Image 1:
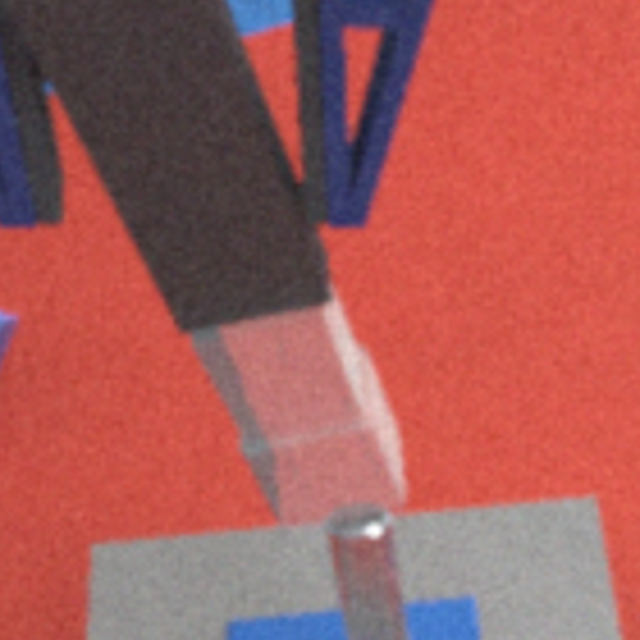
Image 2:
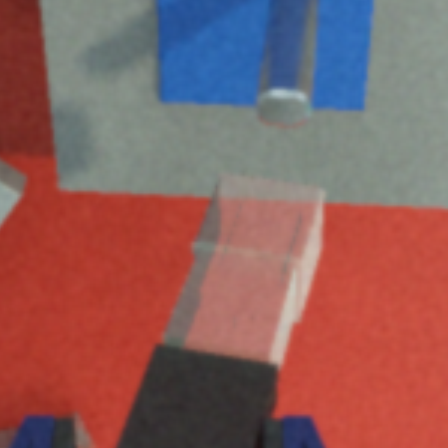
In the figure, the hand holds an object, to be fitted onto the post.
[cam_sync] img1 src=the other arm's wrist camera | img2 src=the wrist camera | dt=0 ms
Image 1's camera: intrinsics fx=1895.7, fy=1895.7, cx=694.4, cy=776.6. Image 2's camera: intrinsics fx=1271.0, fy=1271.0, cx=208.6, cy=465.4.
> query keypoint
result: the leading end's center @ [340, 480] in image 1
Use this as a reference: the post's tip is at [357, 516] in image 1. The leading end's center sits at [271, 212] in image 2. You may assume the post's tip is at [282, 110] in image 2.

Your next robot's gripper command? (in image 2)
Swing the object's back end 9° right and 8° towards the camera, pivoting on its leading end. Shift the object 7 mm towards the camera. Then push it straight on.
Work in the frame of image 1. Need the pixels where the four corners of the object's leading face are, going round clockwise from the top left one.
[276, 452], [397, 427], [407, 509], [282, 534]
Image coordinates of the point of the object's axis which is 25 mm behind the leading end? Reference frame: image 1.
[266, 317]
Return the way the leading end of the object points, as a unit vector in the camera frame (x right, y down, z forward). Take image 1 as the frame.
[0.11, 0.47, 0.88]
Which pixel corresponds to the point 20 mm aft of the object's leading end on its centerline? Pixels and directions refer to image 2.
[234, 322]
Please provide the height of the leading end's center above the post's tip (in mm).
13
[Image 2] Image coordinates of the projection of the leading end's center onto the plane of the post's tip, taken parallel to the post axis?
[276, 160]
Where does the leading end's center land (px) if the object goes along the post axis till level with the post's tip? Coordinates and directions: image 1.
[355, 563]
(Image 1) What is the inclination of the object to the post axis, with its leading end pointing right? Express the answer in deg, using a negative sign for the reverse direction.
10
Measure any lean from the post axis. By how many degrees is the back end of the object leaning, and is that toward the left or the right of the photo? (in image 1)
10°, toward the left.
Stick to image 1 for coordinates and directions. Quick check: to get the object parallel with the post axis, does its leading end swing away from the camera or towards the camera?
towards
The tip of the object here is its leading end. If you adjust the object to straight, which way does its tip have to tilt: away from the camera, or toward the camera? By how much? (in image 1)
Toward the camera, 7 degrees
